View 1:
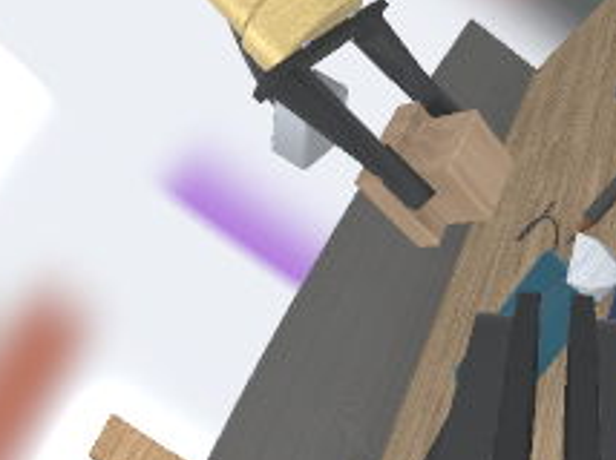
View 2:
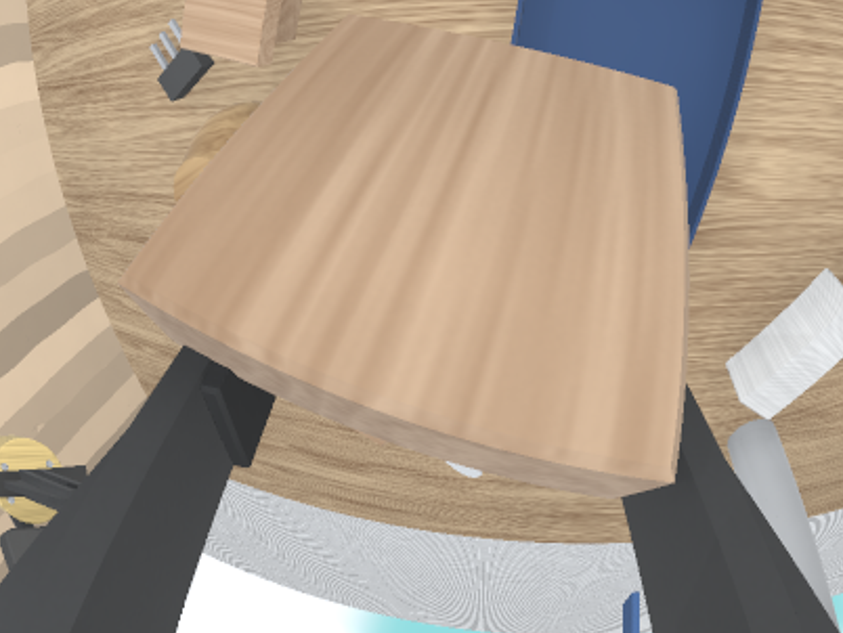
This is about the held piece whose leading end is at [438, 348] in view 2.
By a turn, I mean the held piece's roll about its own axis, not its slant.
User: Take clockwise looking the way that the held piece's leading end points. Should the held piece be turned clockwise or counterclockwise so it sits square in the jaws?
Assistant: Counterclockwise
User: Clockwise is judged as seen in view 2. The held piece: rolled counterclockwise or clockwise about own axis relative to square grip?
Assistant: Clockwise
